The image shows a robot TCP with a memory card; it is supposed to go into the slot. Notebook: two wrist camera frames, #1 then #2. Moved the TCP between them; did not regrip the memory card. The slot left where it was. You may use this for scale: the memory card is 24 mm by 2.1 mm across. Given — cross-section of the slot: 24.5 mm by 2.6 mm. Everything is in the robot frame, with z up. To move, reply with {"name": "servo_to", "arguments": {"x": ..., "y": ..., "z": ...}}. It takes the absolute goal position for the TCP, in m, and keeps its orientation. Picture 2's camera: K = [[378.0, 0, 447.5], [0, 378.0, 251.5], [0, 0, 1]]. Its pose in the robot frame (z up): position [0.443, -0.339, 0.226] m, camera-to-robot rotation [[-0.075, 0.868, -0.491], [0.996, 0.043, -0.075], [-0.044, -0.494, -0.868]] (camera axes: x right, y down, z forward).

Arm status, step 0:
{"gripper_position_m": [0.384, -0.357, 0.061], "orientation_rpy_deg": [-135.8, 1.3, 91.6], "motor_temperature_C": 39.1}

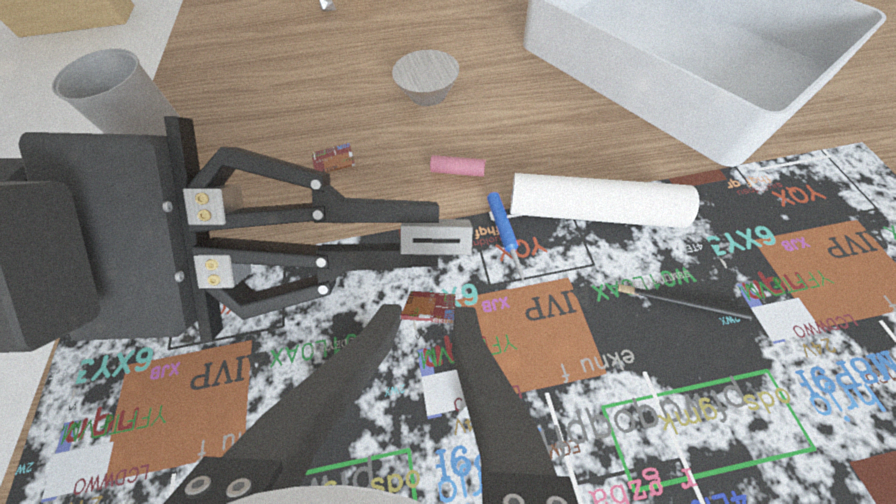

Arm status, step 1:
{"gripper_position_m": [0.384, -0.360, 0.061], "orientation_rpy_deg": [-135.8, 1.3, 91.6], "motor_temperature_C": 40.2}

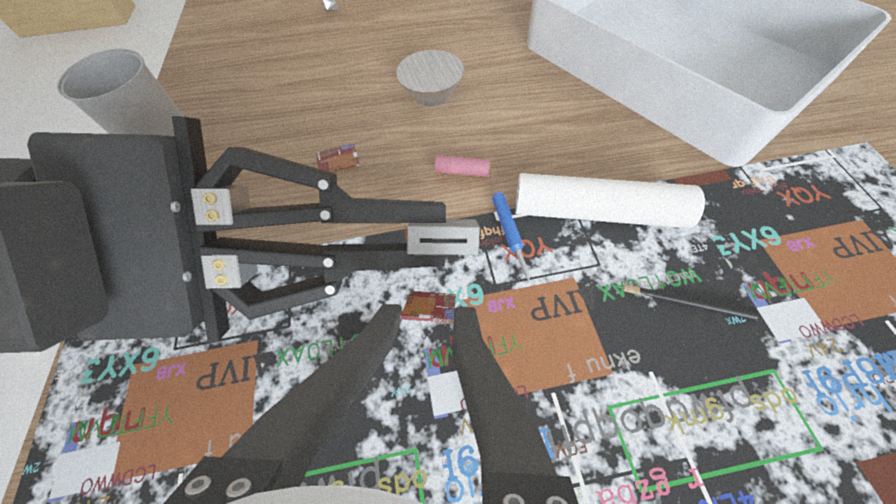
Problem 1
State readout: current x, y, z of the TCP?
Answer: [0.384, -0.360, 0.061]
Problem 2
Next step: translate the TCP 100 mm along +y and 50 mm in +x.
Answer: {"name": "servo_to", "arguments": {"x": 0.434, "y": -0.260, "z": 0.061}}
